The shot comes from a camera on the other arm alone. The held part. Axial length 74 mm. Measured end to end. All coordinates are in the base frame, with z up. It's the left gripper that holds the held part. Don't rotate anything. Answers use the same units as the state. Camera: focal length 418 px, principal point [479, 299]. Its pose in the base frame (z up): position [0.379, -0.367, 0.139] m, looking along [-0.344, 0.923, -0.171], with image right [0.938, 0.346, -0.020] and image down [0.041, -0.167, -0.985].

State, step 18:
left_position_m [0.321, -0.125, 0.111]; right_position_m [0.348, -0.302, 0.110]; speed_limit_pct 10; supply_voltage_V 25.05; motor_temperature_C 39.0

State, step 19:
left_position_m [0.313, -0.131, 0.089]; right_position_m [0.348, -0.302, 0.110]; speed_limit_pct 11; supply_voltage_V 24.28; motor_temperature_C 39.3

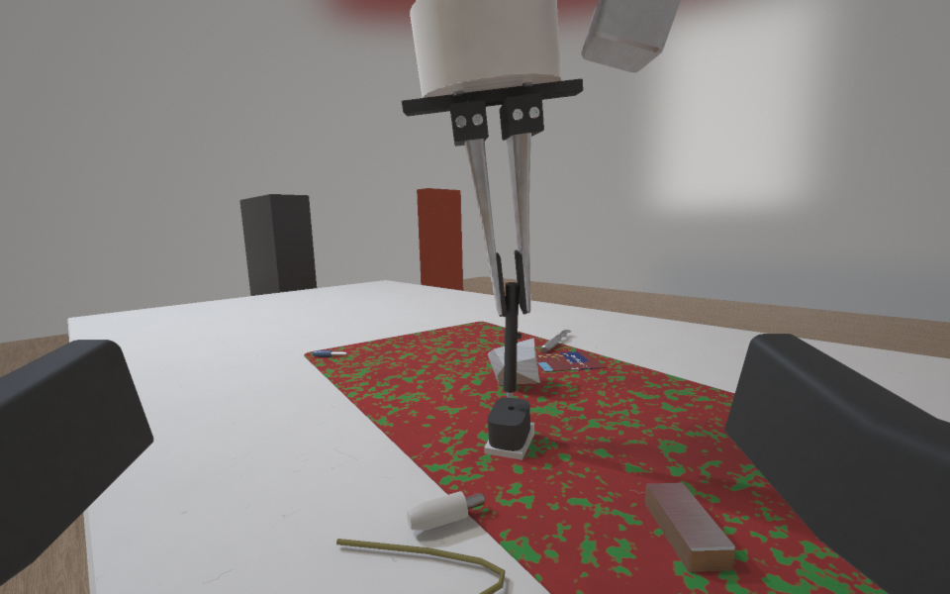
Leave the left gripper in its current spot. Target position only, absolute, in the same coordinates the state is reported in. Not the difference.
[0.313, -0.131, 0.089]
